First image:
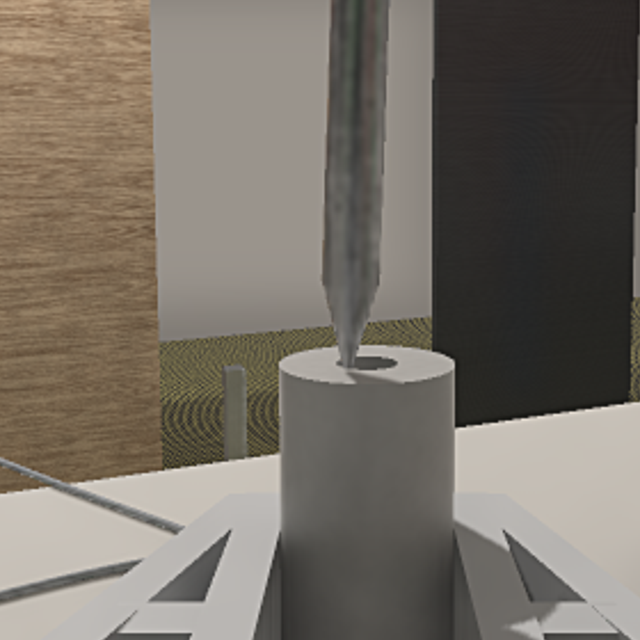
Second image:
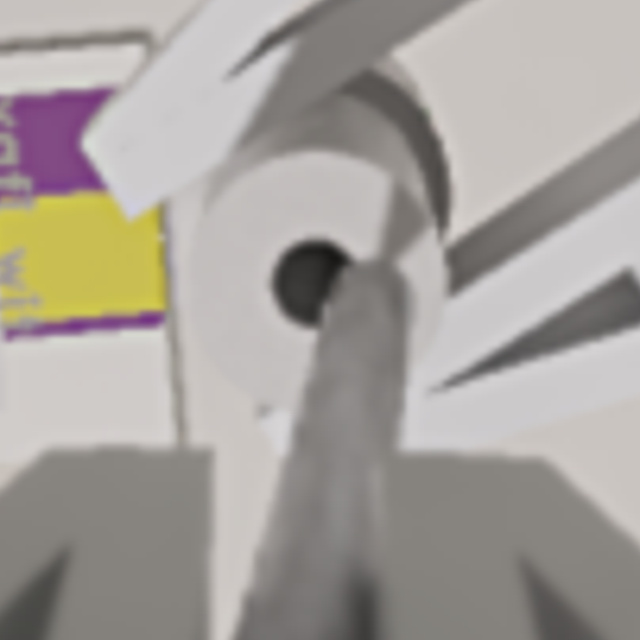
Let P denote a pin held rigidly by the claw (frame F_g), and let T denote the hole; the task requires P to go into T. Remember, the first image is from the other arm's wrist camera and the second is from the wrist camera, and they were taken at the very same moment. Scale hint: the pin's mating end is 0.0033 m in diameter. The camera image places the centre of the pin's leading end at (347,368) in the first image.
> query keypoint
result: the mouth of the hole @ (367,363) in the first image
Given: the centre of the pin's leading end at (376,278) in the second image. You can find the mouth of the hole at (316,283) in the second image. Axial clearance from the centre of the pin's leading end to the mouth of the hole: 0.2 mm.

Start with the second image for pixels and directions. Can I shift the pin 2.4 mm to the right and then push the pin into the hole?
Not yet. That move goes the wrong way. Tilt the pin's tail end 3° to the right, pivoting on its tip. Move the pin 2.4 mm to the left. Then guide it straight in.

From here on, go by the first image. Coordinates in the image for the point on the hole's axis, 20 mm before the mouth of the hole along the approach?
(367,23)

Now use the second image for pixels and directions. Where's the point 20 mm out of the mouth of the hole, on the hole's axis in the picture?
(318,391)

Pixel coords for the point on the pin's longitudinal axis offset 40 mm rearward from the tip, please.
(324,545)

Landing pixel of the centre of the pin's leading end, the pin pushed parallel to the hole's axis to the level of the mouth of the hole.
(376,278)

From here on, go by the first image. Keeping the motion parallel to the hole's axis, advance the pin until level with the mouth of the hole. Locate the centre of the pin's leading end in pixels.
(347,371)
